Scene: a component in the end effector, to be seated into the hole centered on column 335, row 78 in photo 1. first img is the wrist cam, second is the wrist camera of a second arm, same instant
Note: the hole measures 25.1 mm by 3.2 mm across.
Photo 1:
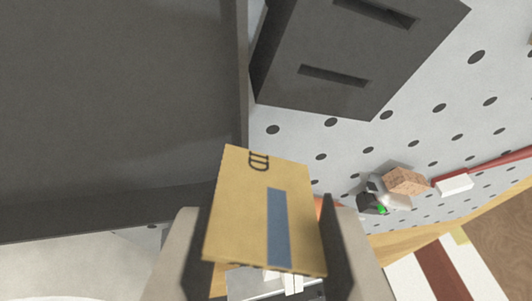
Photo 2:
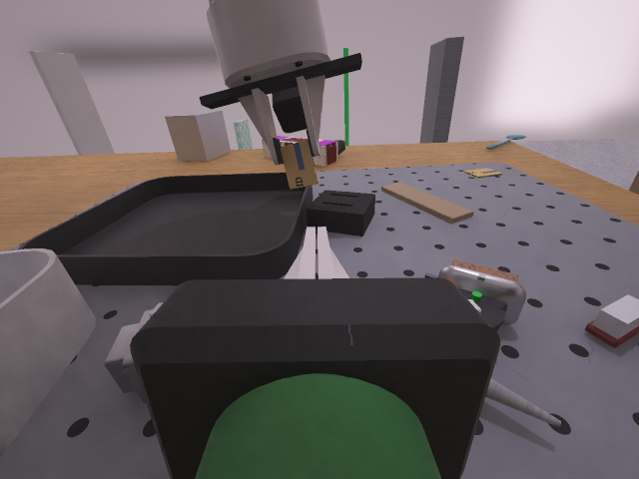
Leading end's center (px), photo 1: (266, 156)
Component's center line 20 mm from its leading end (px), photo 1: (266, 214)
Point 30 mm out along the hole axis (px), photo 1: (376, 156)
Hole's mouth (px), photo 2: (336, 203)
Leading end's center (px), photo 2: (304, 186)
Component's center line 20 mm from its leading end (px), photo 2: (297, 160)
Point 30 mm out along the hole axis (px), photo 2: (335, 167)
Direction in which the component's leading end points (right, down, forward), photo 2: [0.21, 0.95, 0.23]
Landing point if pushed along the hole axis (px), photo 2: (306, 209)
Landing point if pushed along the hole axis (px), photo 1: (256, 110)
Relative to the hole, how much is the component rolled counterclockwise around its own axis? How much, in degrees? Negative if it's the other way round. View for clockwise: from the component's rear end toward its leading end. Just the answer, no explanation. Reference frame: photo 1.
+0.2
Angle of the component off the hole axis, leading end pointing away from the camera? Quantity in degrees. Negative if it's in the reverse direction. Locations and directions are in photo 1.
+17.1
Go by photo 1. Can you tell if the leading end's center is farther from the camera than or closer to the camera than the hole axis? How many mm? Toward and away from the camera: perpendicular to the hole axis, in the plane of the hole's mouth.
0.3 mm farther
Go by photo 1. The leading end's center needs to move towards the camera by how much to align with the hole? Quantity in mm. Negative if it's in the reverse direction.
+0.3
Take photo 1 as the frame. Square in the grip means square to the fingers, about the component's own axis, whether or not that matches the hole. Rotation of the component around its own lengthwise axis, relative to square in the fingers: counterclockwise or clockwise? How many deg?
18.7 deg clockwise
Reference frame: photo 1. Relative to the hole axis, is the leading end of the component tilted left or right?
Right
